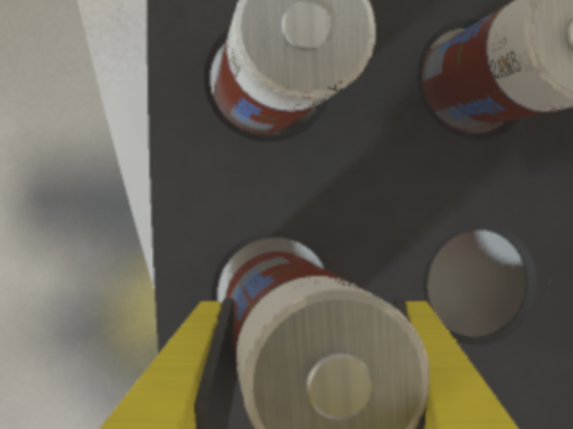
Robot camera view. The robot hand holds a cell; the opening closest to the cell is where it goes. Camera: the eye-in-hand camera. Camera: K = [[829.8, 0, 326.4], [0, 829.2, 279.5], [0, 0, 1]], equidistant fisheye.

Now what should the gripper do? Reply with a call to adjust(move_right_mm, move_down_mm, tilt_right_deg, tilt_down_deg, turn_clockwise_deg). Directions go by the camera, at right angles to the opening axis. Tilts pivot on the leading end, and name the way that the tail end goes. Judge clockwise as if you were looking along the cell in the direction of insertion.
adjust(0.5, -0.8, 1, 0, 0)
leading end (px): (277, 303)
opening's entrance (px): (275, 295)
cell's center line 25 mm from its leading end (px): (293, 324)
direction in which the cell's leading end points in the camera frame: [-0.15, -0.09, 0.98]
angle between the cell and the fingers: 19 degrees
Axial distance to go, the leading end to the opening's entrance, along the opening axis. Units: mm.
Unclear when looking along the axis: probably 1 to 17 mm. A look from the side would help.
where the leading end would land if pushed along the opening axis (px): (273, 299)
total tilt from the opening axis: 1 degree
